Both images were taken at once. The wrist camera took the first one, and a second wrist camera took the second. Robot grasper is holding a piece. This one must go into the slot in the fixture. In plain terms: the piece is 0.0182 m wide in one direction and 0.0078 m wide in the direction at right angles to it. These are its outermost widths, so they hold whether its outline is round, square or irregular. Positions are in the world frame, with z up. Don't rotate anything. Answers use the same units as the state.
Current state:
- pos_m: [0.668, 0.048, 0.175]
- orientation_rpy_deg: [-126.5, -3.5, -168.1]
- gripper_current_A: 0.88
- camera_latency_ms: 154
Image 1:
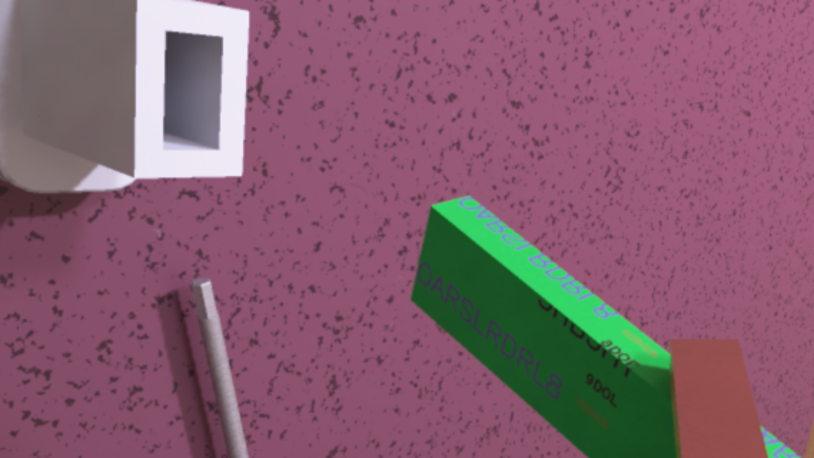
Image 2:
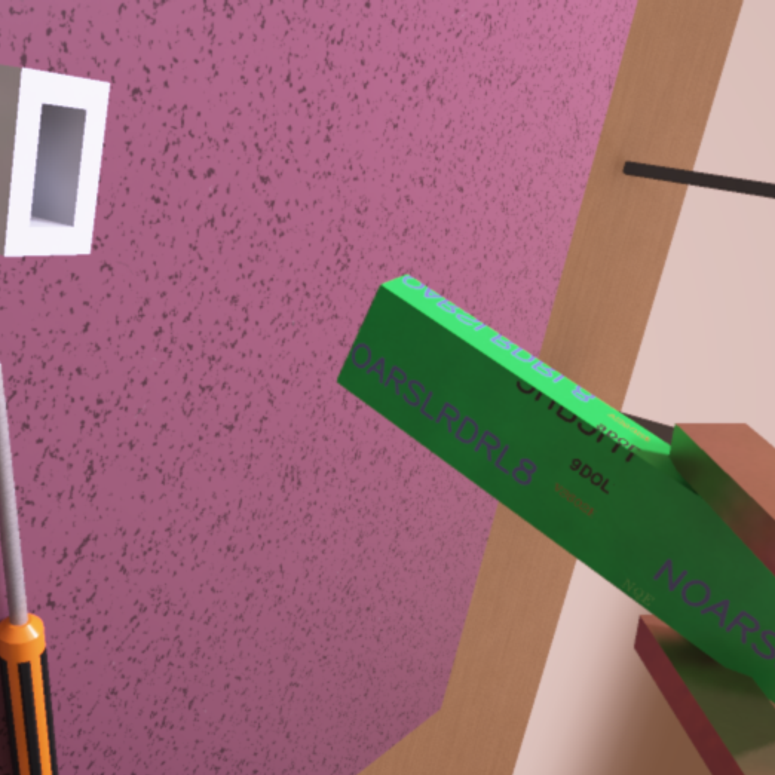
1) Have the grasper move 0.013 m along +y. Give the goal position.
[0.668, 0.061, 0.175]
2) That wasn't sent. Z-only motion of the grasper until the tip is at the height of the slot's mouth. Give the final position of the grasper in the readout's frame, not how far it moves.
[0.668, 0.048, 0.107]
